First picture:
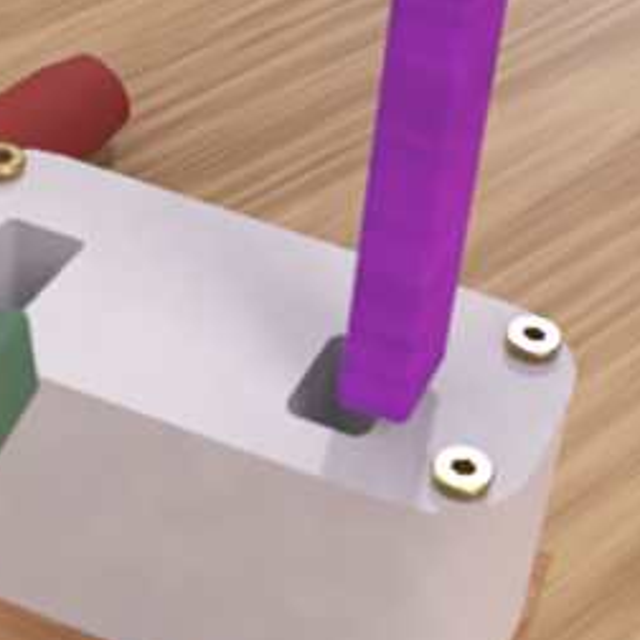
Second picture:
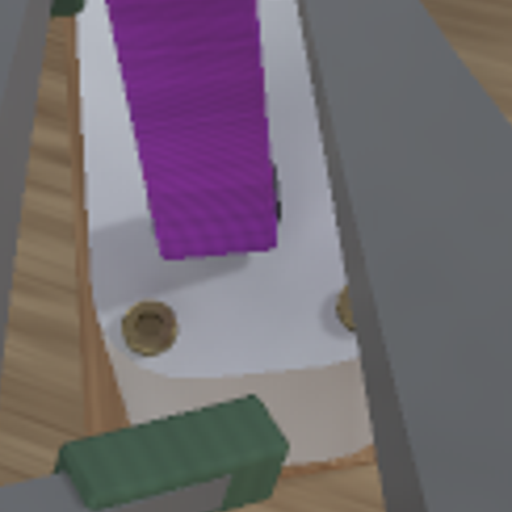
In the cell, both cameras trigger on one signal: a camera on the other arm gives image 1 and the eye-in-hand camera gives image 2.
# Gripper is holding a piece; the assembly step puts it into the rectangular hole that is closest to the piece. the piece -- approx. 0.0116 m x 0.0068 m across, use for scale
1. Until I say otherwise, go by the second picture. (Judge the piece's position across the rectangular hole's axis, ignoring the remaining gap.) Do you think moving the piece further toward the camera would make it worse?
Yes
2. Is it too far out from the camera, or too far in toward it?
Too far in toward the camera, 4 mm.
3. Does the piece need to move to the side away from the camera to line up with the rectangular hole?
Yes
